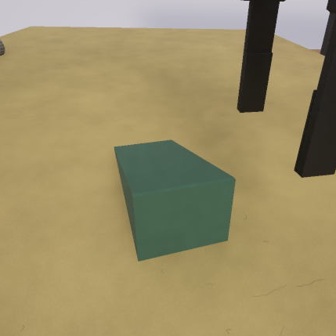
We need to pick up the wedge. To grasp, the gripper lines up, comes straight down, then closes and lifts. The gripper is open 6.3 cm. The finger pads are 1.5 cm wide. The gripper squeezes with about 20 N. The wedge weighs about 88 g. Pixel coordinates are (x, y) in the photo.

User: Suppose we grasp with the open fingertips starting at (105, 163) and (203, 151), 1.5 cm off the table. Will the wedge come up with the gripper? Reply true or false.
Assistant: true
